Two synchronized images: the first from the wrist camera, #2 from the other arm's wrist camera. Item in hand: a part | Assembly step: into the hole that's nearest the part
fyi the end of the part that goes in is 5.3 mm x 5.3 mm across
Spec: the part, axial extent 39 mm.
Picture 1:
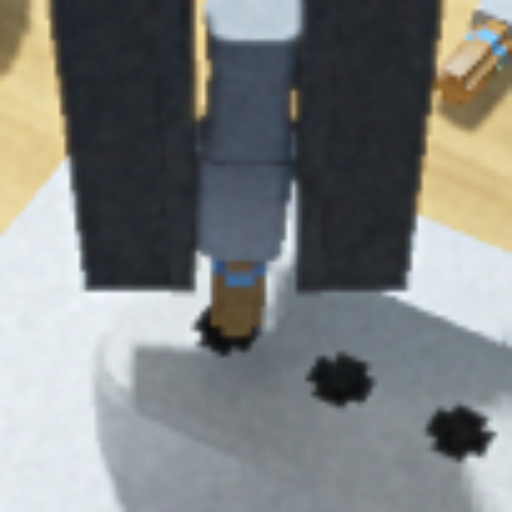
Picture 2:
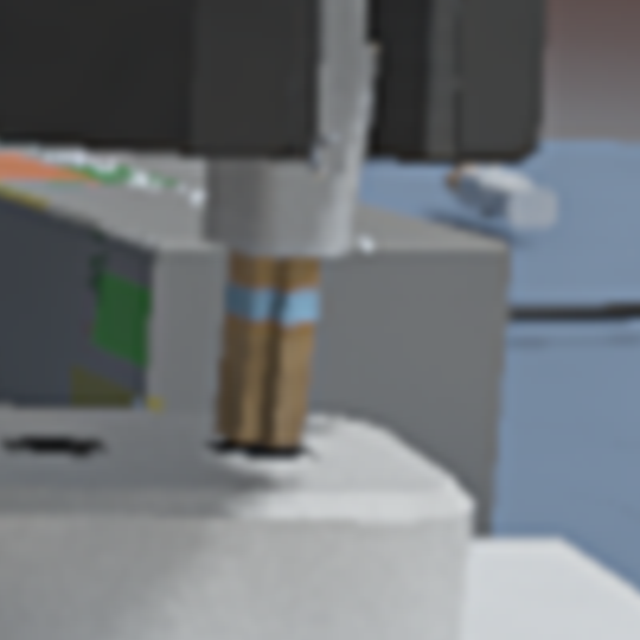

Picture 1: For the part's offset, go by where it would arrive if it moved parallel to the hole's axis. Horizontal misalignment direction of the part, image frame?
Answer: right

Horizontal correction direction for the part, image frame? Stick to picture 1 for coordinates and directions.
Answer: left

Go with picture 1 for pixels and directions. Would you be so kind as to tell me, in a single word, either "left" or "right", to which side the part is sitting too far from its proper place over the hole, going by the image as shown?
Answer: right

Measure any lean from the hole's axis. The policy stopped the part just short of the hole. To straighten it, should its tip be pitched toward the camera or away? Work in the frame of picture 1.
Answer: Its tip should be pitched away from the camera.

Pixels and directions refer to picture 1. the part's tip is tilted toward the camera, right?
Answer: yes

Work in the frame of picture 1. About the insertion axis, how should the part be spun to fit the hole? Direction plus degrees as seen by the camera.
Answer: CW 28°

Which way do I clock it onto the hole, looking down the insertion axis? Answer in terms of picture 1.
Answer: Clockwise
